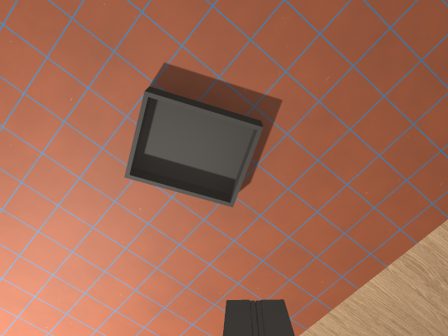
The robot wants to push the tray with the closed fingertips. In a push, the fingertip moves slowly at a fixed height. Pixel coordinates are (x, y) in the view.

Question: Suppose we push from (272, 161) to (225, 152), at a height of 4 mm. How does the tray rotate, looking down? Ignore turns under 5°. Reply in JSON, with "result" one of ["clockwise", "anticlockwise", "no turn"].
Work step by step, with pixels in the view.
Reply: In the view, it goes mostly left.
The center of mass is at (193, 147).
The push's line passes through the center of mass.
Pushing left, through the center of mass, slides it with almost no turn.
Answer: {"result": "no turn"}
